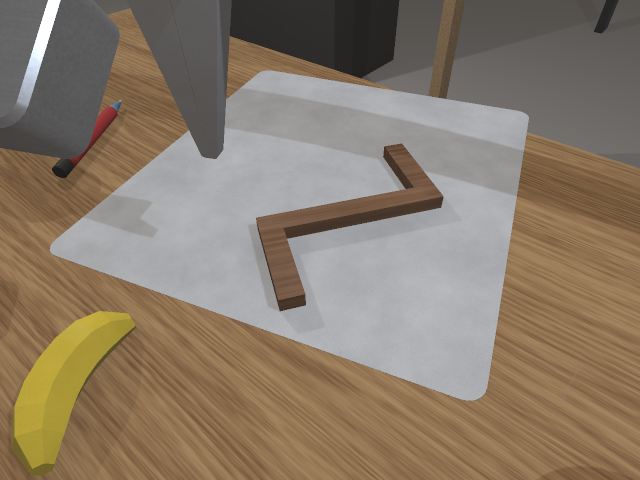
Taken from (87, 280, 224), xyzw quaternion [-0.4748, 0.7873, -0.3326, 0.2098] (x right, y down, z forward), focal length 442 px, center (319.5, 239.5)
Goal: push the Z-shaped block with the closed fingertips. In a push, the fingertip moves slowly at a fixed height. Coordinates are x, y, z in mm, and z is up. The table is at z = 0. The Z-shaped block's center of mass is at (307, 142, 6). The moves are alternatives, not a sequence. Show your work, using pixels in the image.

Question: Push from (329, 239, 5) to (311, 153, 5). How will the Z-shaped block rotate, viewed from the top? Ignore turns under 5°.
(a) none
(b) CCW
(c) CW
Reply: Center of mass: (351, 212)
Path: (220, 237) to (335, 215)
Looking along the push, its line passes 1 mm left of the center of mass.
That leaves almost no lever to turn it.
Answer: a

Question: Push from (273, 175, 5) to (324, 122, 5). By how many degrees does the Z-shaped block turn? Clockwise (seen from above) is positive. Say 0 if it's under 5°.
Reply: Center of mass: (351, 212)
Path: (335, 255) to (362, 193)
Looking along the push, its line passes 2 mm right of the center of mass.
That leaves almost no lever to turn it.
Answer: 0

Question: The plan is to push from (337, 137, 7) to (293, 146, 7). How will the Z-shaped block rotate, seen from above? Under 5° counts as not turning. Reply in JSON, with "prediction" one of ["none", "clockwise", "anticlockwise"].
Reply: Center of mass: (351, 212)
Path: (338, 188) to (356, 223)
Looking along the push, its line passes 1 mm right of the center of mass.
That leaves almost no lever to turn it.
Answer: {"prediction": "none"}

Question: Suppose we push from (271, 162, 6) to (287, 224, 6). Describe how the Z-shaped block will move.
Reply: Center of mass: (351, 212)
Path: (353, 250) to (261, 265)
Looking along the push, its line passes 40 mm left of the center of mass.
Pushing on the left turns it clockwise.
Answer: It slides, and turns clockwise by about 10° (seen from above).

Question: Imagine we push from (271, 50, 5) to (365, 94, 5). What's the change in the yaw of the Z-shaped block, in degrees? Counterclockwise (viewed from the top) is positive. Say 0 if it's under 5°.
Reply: Center of mass: (351, 212)
Path: (476, 203) to (365, 159)
Looking along the push, its line passes 68 mm right of the center of mass.
Pushing on the right turns it counterclockwise.
Answer: 24

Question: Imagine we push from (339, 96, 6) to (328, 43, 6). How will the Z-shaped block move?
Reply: Center of mass: (351, 212)
Path: (378, 174) to (438, 163)
Looking along the push, its line passes 40 mm left of the center of mass.
Pushing on the left turns it clockwise.
Answer: It slides, and turns clockwise by about 10° (seen from above).
